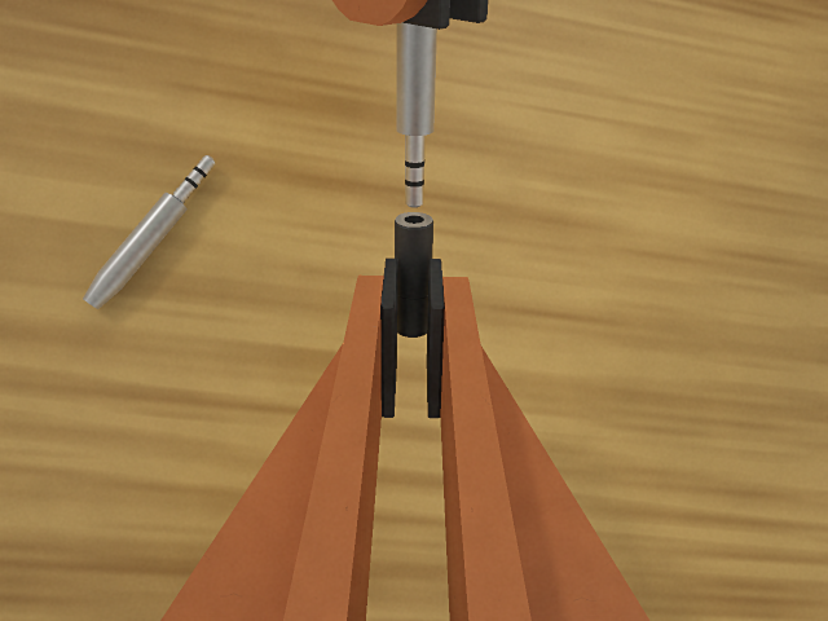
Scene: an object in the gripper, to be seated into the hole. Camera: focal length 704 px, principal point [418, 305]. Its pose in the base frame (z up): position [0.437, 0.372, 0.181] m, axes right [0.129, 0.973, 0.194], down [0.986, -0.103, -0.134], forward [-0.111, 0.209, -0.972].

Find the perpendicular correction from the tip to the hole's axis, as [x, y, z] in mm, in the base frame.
[-0.1, 0.1, -0.1]
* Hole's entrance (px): [414, 219]
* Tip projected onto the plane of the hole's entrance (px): [413, 219]
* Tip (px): [414, 205]
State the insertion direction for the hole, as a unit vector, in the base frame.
[0.79, 0.00, -0.61]
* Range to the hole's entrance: 13.2 cm
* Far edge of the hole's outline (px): [414, 215]
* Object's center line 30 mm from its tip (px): [416, 32]
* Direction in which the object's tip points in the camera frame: [-0.02, 0.86, 0.51]
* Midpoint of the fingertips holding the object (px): [411, 16]
